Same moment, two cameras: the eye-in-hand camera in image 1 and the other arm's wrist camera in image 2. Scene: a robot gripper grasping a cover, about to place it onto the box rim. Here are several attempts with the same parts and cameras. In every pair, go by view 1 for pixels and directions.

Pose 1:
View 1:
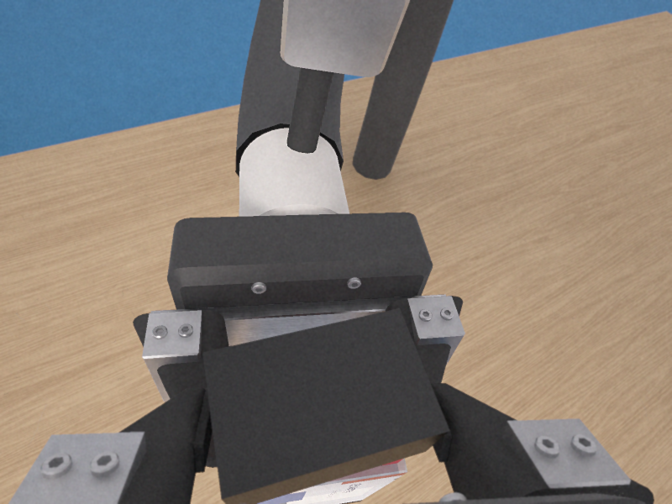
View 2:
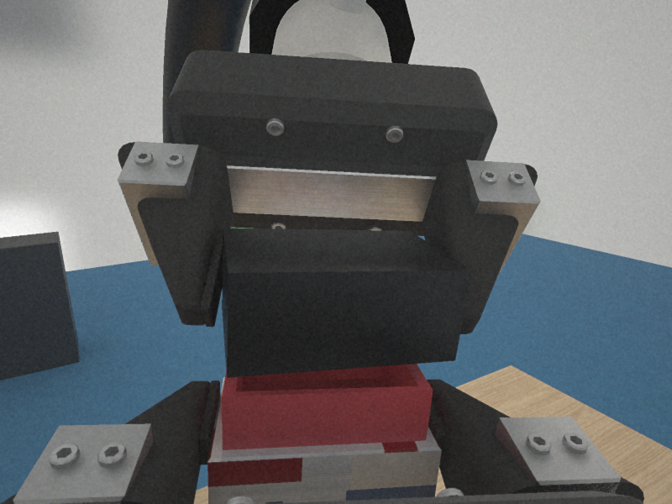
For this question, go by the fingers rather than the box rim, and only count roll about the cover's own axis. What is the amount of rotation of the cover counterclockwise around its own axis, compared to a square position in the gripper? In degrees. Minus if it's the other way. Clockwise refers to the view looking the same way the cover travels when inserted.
12.8
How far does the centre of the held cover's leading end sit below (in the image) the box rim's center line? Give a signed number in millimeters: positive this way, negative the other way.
2.1
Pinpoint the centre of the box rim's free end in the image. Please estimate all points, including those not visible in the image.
(320, 415)

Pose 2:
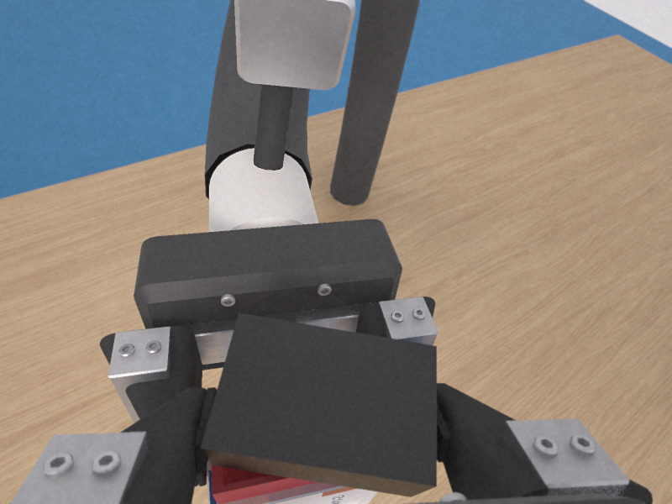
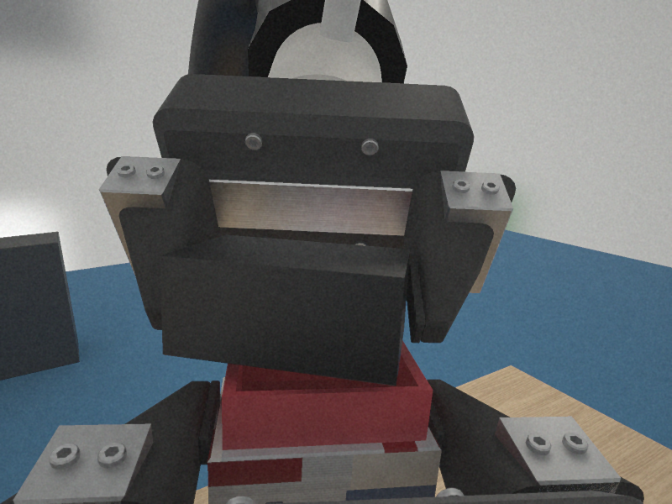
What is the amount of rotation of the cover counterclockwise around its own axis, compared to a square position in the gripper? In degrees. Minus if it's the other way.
-10.5
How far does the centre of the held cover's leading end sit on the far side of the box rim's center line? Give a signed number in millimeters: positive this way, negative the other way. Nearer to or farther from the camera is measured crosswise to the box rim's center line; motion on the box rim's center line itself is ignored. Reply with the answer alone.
1.1
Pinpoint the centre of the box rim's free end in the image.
(294, 422)

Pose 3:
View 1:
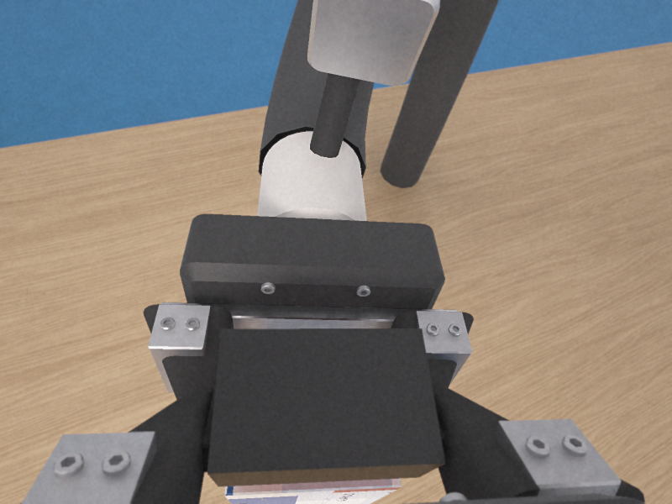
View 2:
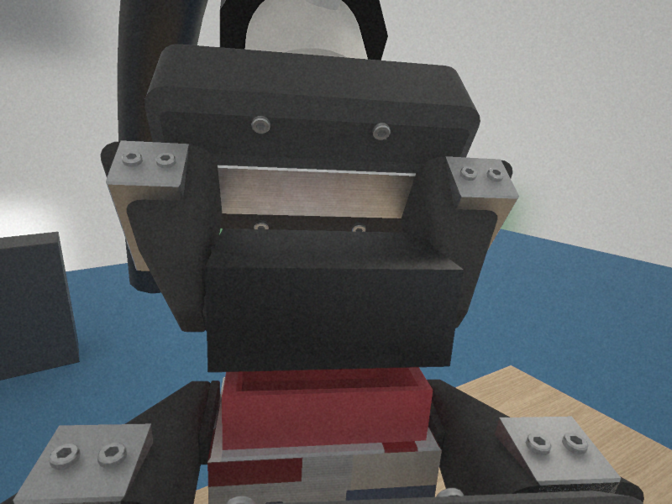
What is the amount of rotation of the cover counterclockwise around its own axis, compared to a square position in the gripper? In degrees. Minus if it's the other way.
0.0
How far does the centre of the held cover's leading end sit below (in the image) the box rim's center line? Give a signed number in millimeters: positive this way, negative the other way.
0.4
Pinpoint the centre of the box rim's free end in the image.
(317, 421)

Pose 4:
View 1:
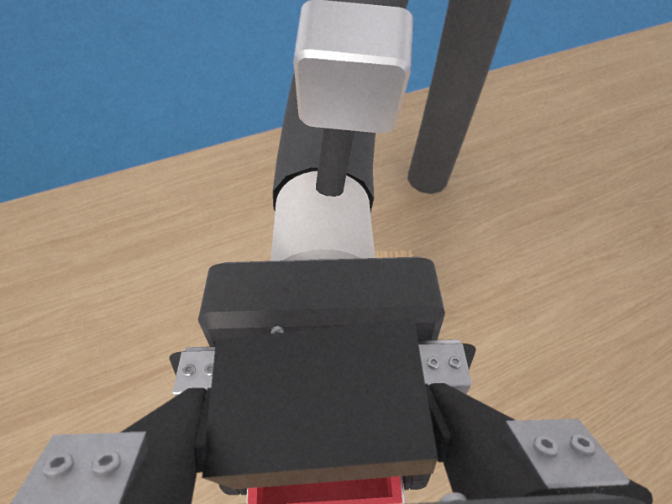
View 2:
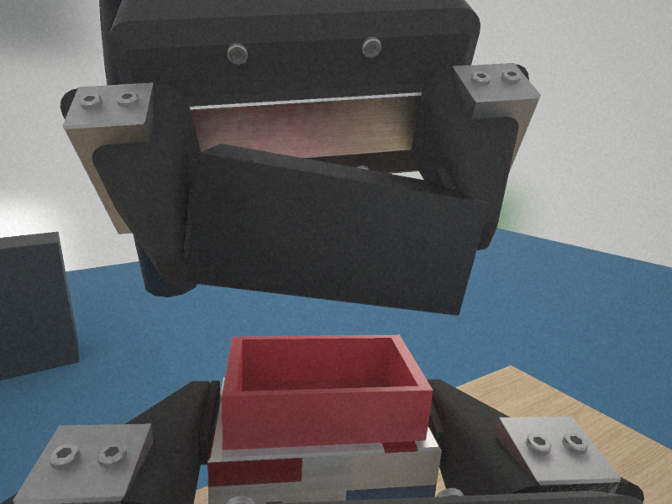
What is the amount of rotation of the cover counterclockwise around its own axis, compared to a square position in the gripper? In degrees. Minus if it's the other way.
-0.1
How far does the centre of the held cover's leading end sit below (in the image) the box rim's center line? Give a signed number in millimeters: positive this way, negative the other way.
-6.6
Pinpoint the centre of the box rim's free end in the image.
(323, 457)

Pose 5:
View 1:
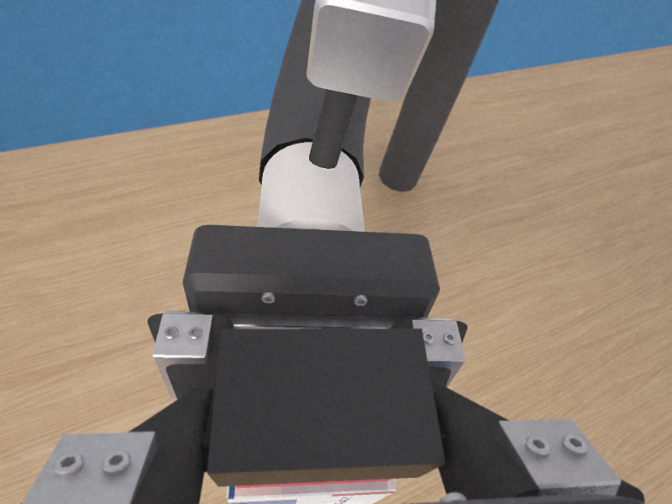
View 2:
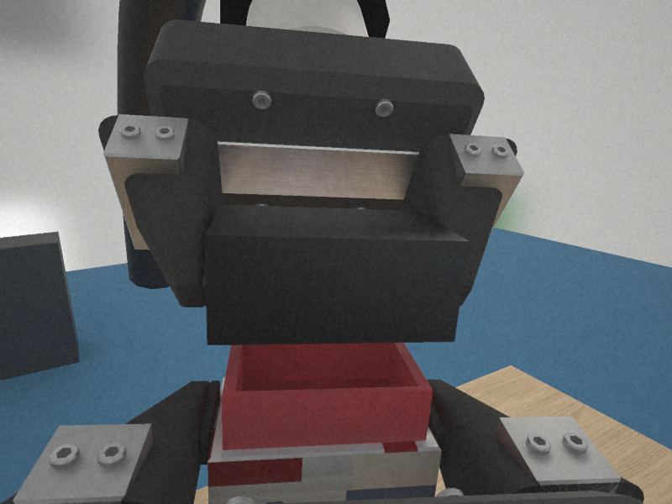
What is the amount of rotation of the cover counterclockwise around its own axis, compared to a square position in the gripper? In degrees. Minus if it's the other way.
0.0
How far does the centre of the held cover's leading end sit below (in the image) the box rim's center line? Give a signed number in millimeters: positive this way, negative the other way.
0.0
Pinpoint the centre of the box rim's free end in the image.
(315, 427)
